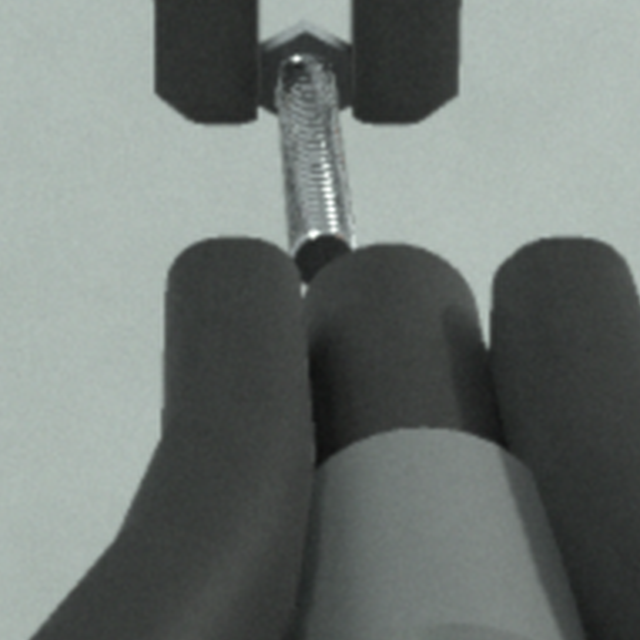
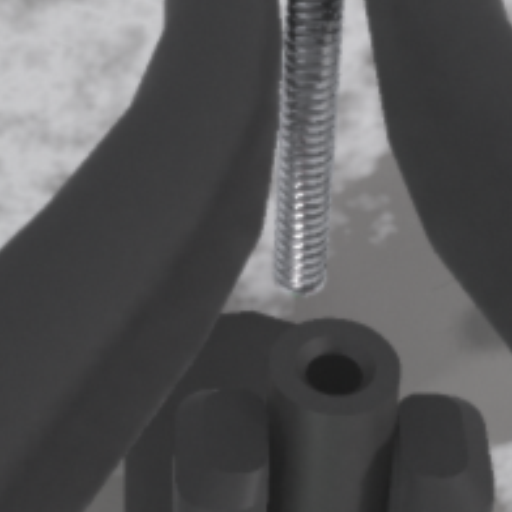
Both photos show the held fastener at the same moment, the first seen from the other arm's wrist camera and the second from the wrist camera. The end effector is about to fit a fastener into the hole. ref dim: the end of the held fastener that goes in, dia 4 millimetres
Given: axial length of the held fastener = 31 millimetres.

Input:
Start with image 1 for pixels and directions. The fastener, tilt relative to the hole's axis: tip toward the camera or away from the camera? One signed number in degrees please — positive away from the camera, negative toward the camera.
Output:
-1
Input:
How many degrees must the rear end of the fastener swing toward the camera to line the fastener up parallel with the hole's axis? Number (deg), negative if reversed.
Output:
1
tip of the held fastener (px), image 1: (324, 262)
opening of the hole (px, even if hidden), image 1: (387, 324)
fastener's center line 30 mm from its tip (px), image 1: (303, 69)
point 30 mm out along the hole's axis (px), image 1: (356, 108)
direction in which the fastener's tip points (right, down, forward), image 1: [0.00, 0.39, -0.92]
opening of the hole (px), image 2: (334, 365)
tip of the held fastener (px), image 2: (298, 279)
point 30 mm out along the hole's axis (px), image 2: (359, 42)
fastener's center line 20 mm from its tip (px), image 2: (311, 57)
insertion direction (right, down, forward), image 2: [0.00, 0.86, 0.52]
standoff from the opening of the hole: 8.3 mm
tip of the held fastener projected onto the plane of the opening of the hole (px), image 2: (293, 361)
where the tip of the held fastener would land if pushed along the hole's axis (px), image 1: (330, 330)
